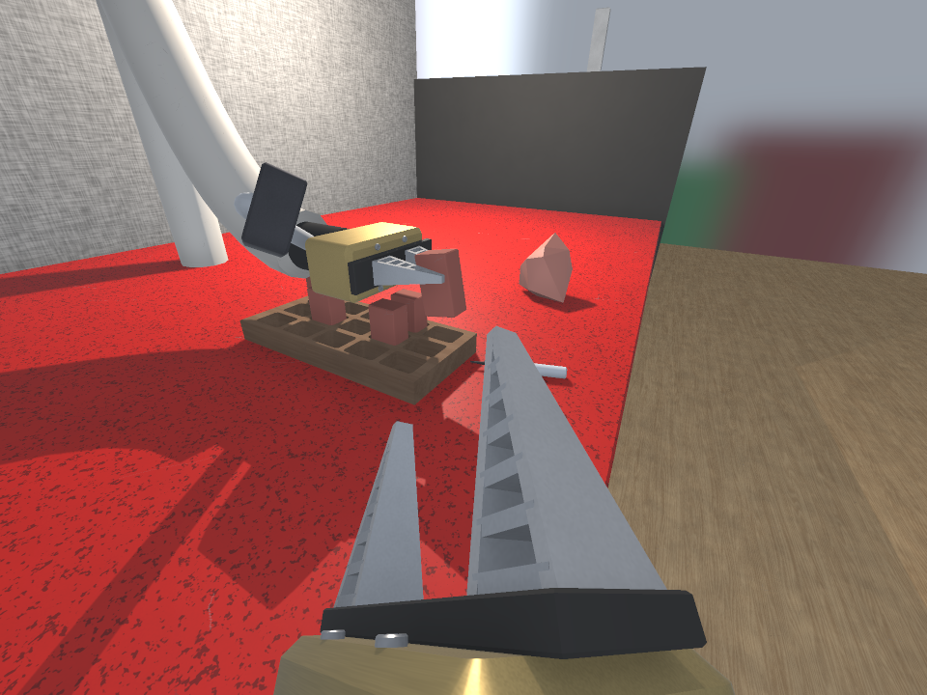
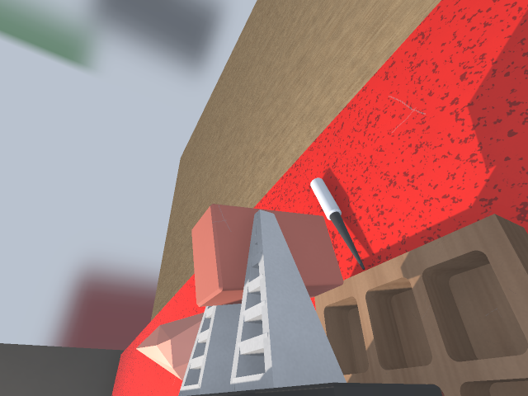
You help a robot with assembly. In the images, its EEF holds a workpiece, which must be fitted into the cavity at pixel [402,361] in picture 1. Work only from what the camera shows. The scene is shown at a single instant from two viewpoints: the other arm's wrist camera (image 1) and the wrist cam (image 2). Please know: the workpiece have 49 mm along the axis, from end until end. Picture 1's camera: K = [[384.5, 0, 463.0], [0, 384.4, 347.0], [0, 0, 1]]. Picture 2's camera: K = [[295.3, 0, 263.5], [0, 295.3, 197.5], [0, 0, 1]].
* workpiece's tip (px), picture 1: (446, 313)
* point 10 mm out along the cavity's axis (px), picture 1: (402, 350)
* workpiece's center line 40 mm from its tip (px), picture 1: (438, 263)
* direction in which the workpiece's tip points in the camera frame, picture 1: [0.14, 0.92, 0.38]
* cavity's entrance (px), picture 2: (466, 304)
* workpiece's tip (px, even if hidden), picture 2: (318, 256)
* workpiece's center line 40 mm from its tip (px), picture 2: (229, 255)
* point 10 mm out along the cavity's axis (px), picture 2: (448, 300)
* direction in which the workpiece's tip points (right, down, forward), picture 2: [0.85, 0.11, 0.52]
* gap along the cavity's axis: 37.0 mm
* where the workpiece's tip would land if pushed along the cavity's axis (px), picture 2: (381, 272)
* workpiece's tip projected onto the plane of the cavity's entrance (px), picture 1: (445, 353)

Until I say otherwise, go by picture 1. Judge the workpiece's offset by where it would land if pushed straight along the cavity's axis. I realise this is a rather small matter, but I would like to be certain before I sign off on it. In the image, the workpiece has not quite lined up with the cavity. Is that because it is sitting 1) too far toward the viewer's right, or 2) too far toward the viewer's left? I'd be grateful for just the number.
1

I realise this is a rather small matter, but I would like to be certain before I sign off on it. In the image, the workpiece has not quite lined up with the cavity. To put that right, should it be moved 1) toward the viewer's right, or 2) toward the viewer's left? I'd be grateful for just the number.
2

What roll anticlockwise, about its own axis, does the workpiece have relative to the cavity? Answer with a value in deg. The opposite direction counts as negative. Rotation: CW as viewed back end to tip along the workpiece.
0

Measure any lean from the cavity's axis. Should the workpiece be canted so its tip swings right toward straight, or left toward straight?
Left

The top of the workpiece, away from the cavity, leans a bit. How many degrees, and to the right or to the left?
9° to the left

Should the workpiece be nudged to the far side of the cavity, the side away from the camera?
No

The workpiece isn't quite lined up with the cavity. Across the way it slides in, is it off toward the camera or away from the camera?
away

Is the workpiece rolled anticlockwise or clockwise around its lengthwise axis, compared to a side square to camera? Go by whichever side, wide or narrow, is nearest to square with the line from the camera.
clockwise

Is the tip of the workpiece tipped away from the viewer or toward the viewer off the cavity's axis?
toward

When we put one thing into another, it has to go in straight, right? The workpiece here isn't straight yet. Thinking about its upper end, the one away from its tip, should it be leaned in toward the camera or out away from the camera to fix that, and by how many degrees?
In toward the camera, 7 degrees.
